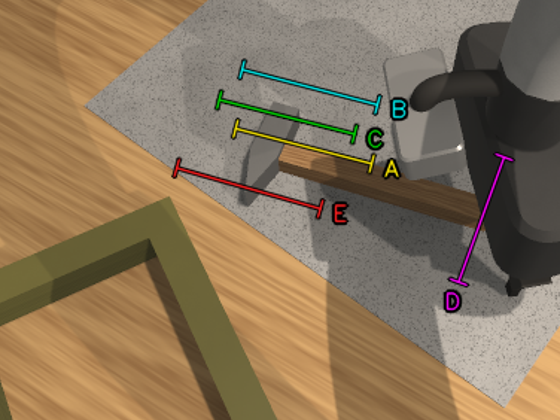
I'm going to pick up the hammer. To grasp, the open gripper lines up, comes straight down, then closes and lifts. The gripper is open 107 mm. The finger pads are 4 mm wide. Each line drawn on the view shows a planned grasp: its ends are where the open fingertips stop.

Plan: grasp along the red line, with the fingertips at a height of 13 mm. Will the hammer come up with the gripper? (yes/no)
yes
